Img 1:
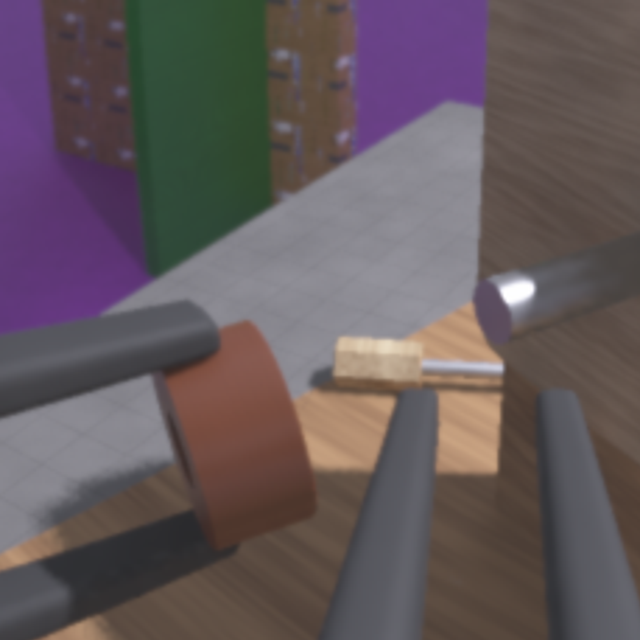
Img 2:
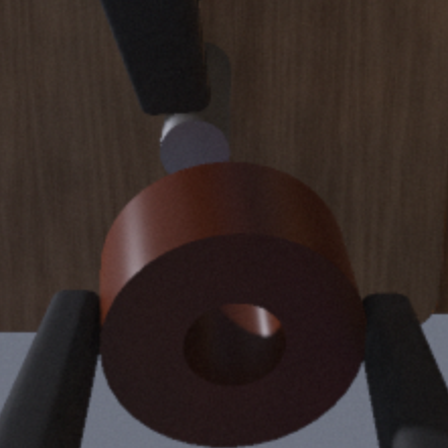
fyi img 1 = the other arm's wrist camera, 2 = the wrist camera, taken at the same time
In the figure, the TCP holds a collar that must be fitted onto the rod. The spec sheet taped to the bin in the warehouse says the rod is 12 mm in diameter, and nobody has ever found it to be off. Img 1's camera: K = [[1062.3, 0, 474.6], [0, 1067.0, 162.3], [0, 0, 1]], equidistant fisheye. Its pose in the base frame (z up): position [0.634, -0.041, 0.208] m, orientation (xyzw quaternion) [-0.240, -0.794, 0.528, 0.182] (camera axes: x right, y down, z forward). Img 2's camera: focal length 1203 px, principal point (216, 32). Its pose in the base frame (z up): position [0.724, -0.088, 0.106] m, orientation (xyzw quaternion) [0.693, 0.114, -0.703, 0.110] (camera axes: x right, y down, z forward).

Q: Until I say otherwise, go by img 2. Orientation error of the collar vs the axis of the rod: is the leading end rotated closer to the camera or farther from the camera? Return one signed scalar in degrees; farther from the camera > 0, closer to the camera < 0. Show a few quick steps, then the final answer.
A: Leading end at (223, 265)
10 mm back along its center line: (230, 312)
If it were straight, that would be at (222, 304)
The difference has a component of 7.8 px farther from the camera
At about 6.83 px/mm, that's 7.8 / 6.83 = 1.1 mm
Its rear end leans asin(1.1 / 10) = 6° that way, so its leading end points closer to the camera
Final answer: -6

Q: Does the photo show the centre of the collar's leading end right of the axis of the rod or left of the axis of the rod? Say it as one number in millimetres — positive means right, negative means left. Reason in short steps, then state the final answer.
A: Leading end at (223, 265), rod at (194, 152)
Gap along the axis ≈ 43.7 mm
Pushed straight on, it lands at (226, 137)
Its miss has a component of 30.5 px right
Scale that way ≈ 5.85 px/mm
Offset = 30.5 / 5.85 = 5.2 mm
Final answer: 5.2

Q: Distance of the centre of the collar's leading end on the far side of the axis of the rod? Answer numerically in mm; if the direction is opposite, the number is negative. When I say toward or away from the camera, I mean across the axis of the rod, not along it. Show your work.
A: Img 2: leading end at (223, 265), rod at (194, 152)
Img 1: leading end at (278, 419), rod at (492, 312)
Let g be the gap along the axis, d the offset away from img 2's camera, and s the offset to the right in img 2
s ≈ 5.2 mm
In img 2 it looks 14.9 mm out along the axis: 0.41 g + 0.91 d - 0.03 s = 14.9
In img 1 it looks 37.7 mm out along the axis: 0.85 g + 0.41 d + 0.33 s = 37.7
Solving: g = 43.9 mm, d = -3.2 mm
Final answer: -3.2

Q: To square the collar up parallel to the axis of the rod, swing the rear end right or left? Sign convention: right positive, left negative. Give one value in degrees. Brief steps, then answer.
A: Leading end at (223, 265)
10 mm back along its center line: (230, 312)
If it were straight, that would be at (222, 304)
The difference has a component of 7.7 px right
At about 7.79 px/mm, that's 7.7 / 7.79 = 1.0 mm
Its rear end leans asin(1.0 / 10) = 6° that way, so its leading end points left
Final answer: -6
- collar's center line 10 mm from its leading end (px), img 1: (219, 437)
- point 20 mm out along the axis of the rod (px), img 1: (395, 343)
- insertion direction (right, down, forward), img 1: [0.82, -0.19, 0.54]
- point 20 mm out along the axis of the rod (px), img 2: (190, 205)
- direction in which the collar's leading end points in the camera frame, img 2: [-0.08, -0.42, 0.90]
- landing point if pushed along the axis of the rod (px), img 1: (499, 344)

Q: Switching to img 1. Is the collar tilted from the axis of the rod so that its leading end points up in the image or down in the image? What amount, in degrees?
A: 0°
